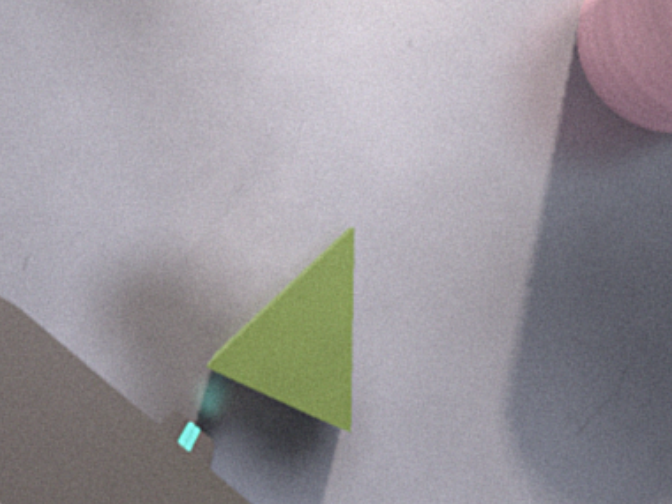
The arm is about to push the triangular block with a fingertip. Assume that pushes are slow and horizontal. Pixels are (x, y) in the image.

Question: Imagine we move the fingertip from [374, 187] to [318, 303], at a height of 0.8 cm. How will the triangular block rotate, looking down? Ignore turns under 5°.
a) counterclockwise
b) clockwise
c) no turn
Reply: c
